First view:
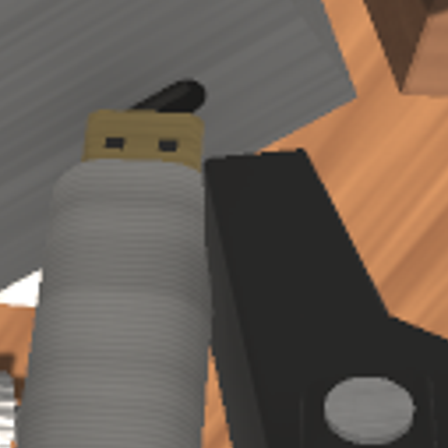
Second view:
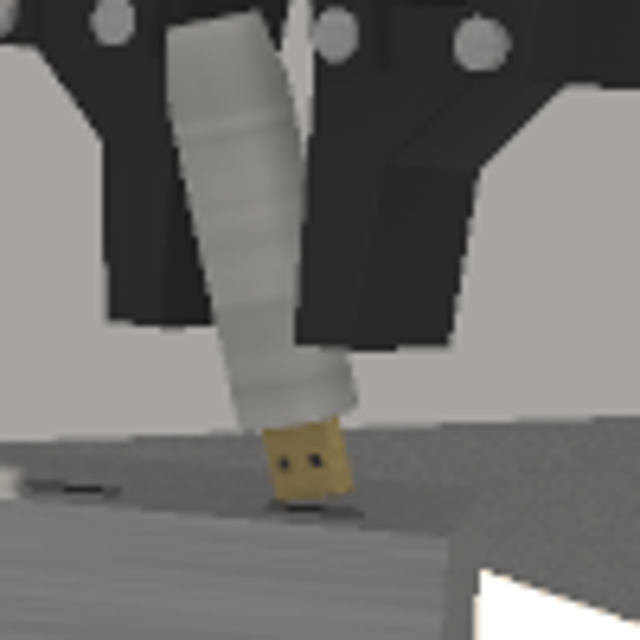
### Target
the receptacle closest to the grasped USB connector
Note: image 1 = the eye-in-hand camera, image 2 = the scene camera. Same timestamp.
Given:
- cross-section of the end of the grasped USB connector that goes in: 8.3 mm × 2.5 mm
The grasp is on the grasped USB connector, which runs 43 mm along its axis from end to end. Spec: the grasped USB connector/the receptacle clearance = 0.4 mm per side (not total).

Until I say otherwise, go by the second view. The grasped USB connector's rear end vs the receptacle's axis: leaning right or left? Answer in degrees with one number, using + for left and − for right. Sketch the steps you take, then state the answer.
Leading end at [315, 496]
30 mm back along its center line: [244, 166]
If it were straight, that would be at [335, 160]
The difference has a component of 90.3 px left
At about 11.31 px/mm, that's 90.3 / 11.31 = 8.0 mm
Its rear end leans asin(8.0 / 30) = 15° that way, so its leading end points right
Final answer: +15

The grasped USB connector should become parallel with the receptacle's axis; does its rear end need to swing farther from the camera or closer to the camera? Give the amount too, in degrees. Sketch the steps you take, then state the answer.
If it were straight, the grasped USB connector would be seen about 80° from end-on
It's seen about 83° from end-on
Its rear end leans 83 - 80 = 3° farther from the camera, so its leading end points closer to the camera
Final answer: 3 degrees closer

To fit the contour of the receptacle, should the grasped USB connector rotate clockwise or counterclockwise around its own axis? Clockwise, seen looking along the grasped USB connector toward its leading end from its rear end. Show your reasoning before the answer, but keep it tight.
Across its leading end, its midline runs from [280, 499] to [351, 492]
Matched to the receptacle, that would run from [271, 504] to [360, 487]
So it's rolled about 29° clockwise
Final answer: Counterclockwise

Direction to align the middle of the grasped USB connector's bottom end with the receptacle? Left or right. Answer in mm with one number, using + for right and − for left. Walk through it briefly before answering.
Leading end at [315, 496], receptacle at [314, 509]
Gap along the axis ≈ 1.1 mm
Pushed straight in, it lands at [315, 508]
Its miss has a component of 0.8 px right
Scale that way ≈ 11.27 px/mm
Offset = 0.8 / 11.27 = 0.1 mm
Final answer: -0.1

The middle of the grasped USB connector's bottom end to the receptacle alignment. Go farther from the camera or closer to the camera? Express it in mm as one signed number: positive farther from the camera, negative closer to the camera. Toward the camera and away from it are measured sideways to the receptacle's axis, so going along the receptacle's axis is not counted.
-0.7

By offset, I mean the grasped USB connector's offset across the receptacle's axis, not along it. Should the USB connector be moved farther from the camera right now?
No

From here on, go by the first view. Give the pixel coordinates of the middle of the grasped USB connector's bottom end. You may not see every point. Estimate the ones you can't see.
[145, 121]

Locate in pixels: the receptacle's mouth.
[148, 117]

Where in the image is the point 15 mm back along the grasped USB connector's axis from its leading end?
[126, 288]

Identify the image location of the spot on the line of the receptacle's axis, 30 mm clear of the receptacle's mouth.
[226, 431]

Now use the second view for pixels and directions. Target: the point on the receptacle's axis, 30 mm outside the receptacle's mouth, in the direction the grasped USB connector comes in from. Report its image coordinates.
[333, 174]

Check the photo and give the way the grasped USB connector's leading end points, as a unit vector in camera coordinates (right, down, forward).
[0.21, 0.98, 0.03]

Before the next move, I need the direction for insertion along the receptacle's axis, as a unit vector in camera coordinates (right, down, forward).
[-0.05, 0.99, 0.09]

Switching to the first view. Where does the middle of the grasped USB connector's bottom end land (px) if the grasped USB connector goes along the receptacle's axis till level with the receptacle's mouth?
[143, 111]

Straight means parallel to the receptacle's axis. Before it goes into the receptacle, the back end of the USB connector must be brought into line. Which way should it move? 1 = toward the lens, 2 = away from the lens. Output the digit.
1

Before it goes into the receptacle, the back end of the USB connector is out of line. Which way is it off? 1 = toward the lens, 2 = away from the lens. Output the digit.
2

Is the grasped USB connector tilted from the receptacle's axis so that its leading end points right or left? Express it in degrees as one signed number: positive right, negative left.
+15

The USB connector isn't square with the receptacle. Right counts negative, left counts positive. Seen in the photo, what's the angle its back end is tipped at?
15°
